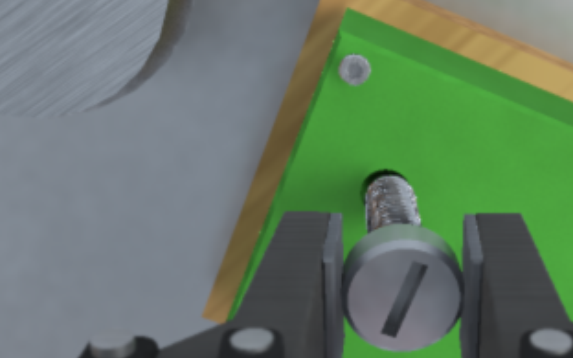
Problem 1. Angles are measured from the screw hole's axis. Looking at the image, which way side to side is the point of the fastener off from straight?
Left
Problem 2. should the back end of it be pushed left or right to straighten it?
left
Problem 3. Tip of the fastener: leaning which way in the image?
Left
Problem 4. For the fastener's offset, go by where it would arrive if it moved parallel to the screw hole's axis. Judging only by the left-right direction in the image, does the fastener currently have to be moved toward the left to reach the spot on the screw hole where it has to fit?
Yes
